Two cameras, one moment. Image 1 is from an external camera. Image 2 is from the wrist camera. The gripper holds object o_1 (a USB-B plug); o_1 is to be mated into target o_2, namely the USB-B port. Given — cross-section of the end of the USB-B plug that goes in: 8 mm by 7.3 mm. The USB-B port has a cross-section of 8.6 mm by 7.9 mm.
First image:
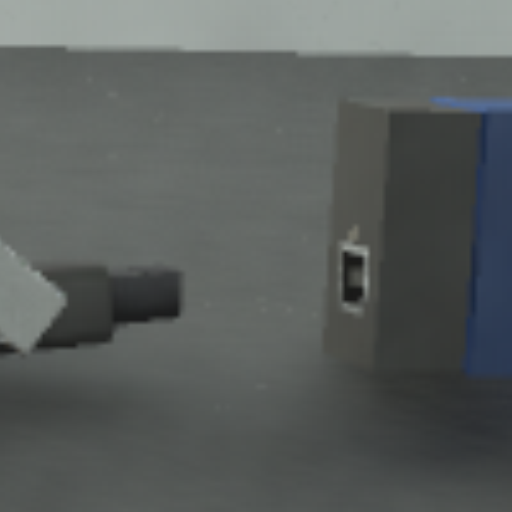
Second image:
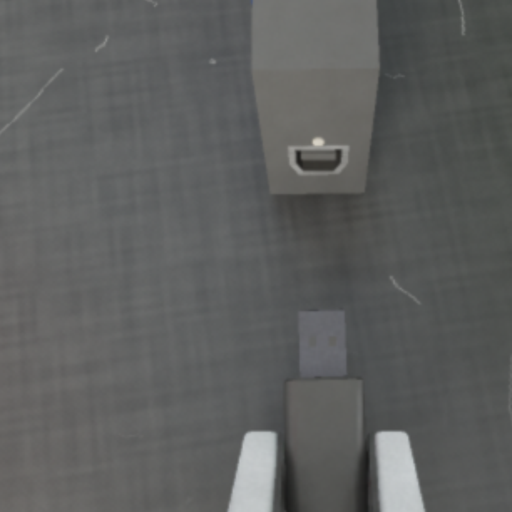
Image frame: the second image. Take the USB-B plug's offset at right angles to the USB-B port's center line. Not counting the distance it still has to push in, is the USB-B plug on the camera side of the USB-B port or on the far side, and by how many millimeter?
On the far side, 2.2 mm.
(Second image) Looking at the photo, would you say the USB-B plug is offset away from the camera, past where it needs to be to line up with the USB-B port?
Yes
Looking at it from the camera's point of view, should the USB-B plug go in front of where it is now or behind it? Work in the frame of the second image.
front
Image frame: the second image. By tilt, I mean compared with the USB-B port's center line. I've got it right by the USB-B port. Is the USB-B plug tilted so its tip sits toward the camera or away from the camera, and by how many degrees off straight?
Tip toward the camera, 6°
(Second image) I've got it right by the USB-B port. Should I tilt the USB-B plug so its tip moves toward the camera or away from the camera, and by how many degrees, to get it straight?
Tip away from the camera, 6°
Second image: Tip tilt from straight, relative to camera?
6° toward the camera.
